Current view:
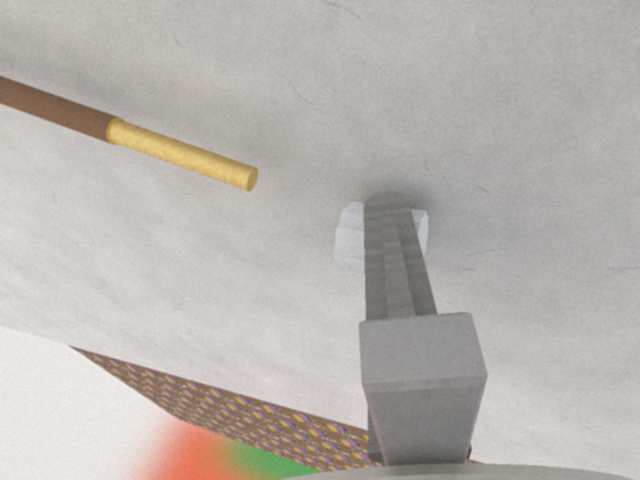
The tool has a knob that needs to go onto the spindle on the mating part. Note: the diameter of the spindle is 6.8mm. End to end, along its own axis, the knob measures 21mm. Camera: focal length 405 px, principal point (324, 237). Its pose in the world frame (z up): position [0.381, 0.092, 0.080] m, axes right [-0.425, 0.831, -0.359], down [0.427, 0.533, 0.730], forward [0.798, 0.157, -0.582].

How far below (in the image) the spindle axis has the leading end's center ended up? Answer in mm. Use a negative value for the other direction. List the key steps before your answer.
Leading end at (347, 237), spindle at (252, 179)
Gap along the axis ≈ 28.5 mm
Pushed straight on, it lands at (256, 203)
Its miss has a component of 21.4 px down in the image
Scale that way ≈ 3.56 px/mm
Offset = 21.4 / 3.56 = 6.0 mm
So: +6.0
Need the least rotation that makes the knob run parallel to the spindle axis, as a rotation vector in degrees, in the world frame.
[0, 0, -17]
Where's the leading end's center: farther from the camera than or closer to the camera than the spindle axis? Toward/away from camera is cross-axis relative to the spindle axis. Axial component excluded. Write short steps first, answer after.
Leading end at (347, 237), spindle at (252, 179)
Gap along the axis ≈ 28.5 mm
Pushed straight on, it lands at (256, 203)
Its miss has a component of 11.4 px farther from the camera
Scale that way ≈ 1.22 px/mm
Offset = 11.4 / 1.22 = 9.3 mm
So: farther
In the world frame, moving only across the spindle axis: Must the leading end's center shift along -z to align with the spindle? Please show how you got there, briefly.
Move down in the image ≈ -6.0 mm, along [0.58, 0.23, 0.78]
Move farther from the camera ≈ -9.3 mm, along [0.73, 0.28, -0.62]
z: -6.0 × 0.78 + -9.3 × -0.62 = 1.1 mm
So: no
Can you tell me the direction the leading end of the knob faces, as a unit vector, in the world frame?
[0.62, -0.78, 0.01]
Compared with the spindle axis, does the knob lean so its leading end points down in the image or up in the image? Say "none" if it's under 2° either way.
down
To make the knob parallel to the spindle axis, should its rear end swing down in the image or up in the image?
down
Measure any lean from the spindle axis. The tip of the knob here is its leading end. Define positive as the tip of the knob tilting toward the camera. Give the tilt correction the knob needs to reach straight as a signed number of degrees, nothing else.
13
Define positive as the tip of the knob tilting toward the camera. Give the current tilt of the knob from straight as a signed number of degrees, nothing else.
-13
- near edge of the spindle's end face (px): (248, 177)
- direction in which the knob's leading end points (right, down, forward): [-0.92, -0.15, 0.37]
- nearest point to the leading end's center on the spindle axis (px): (351, 215)
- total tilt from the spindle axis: 17°
